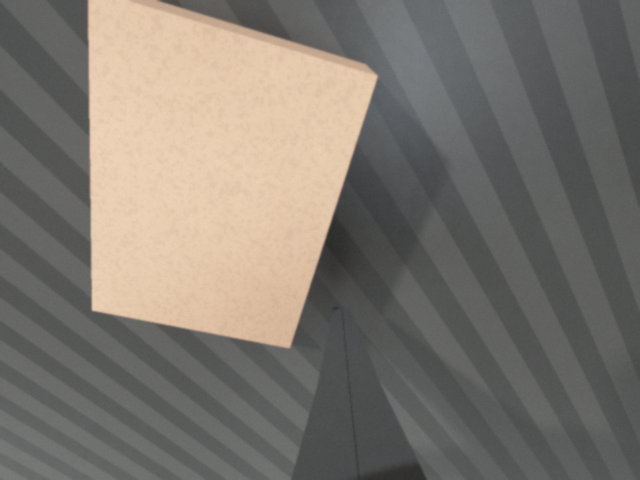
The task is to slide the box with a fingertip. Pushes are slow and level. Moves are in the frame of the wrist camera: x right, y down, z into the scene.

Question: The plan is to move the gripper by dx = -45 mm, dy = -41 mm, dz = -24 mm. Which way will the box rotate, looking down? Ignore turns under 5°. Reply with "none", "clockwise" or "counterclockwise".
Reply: clockwise
